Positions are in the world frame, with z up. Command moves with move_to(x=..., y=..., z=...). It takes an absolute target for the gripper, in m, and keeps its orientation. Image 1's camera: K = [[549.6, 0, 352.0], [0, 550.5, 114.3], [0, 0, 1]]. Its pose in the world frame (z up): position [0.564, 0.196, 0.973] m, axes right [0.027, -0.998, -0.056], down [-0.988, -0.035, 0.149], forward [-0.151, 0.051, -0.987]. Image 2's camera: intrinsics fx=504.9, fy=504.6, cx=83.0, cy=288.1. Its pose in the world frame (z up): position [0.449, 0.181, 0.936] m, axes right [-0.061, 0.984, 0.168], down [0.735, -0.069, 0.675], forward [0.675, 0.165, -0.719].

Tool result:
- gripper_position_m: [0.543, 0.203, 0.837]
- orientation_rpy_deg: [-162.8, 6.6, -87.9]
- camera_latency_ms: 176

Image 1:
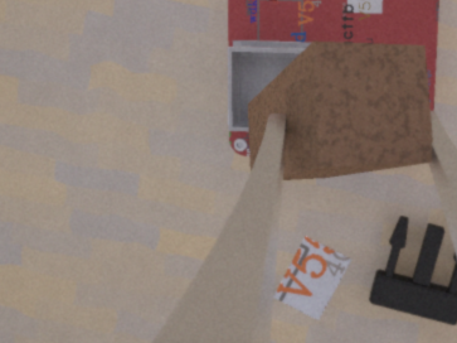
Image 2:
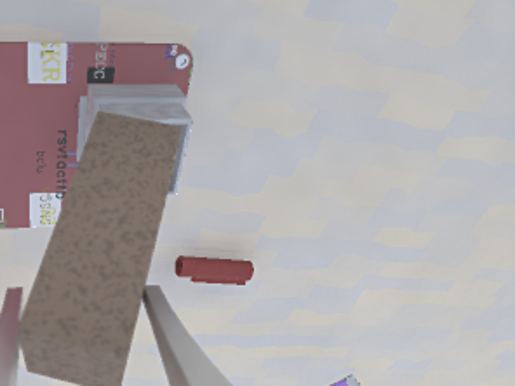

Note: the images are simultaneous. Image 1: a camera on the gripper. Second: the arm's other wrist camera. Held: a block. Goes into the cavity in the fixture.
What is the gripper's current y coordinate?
0.203 m

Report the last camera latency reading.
176 ms

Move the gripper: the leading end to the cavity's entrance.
move_to(x=0.558, y=0.213, z=0.817)
